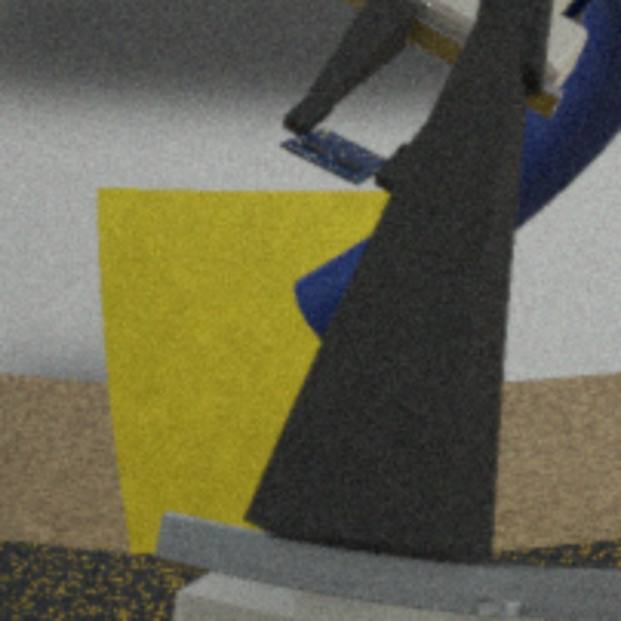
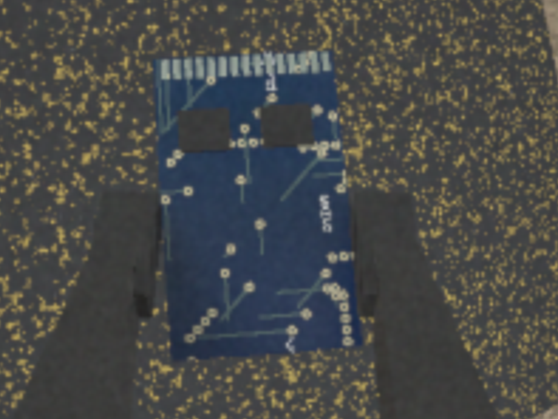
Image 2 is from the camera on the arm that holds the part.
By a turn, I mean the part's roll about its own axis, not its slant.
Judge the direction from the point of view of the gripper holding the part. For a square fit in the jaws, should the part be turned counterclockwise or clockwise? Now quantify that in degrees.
Counterclockwise, 4°
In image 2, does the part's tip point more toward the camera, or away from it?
Away
